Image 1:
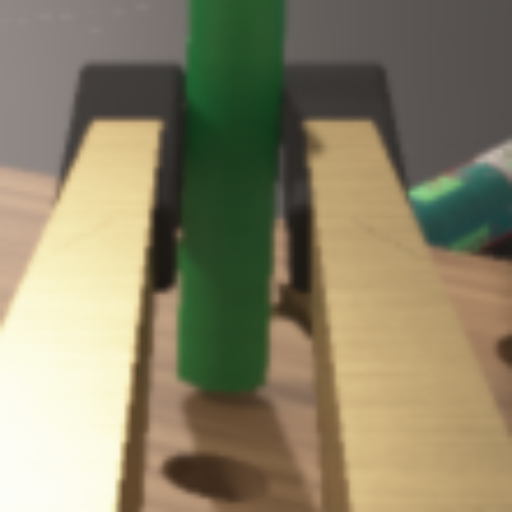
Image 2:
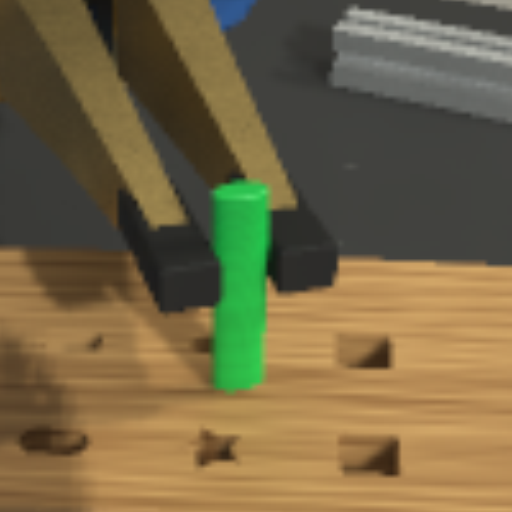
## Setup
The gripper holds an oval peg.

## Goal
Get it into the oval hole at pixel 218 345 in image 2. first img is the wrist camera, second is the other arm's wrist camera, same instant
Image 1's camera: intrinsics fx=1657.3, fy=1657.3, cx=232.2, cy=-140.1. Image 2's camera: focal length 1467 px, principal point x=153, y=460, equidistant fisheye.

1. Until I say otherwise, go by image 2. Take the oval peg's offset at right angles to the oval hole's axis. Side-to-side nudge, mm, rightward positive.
-3.3 mm

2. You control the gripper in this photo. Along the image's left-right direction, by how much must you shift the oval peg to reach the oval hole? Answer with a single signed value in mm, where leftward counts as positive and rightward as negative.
+3.3 mm

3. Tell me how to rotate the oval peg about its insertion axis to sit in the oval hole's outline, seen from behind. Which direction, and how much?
Clockwise, 15 degrees

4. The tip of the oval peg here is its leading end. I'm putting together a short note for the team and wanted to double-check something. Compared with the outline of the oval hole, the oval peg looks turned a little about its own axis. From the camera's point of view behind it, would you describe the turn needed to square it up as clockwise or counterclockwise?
Clockwise

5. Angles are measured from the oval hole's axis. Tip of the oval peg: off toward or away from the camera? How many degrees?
Away, 6°

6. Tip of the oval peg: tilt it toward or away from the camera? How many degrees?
Toward, 6°

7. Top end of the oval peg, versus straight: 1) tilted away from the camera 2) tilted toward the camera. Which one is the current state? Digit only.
2

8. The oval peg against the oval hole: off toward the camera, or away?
toward the camera

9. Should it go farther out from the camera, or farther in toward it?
Farther out from the camera, 11.5 mm.

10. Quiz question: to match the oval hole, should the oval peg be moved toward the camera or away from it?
Away from it
